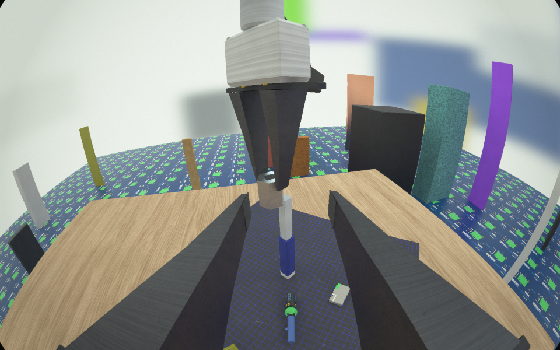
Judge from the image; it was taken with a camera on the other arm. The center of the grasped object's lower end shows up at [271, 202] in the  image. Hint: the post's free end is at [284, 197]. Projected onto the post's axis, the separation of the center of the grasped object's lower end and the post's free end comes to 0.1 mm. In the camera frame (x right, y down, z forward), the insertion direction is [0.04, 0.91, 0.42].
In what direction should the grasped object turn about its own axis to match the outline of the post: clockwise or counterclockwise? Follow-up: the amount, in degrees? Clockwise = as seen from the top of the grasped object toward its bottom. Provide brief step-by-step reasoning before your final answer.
Across its bottom, its midline runs from [260, 206] to [282, 199]
Matched to the post, that would run from [262, 207] to [280, 197]
So it's rolled about 18° clockwise
Final answer: Counterclockwise, 18°
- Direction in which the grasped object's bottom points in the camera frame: [0.04, 0.91, 0.42]
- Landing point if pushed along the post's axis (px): [271, 202]
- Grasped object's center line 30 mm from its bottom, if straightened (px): [270, 180]
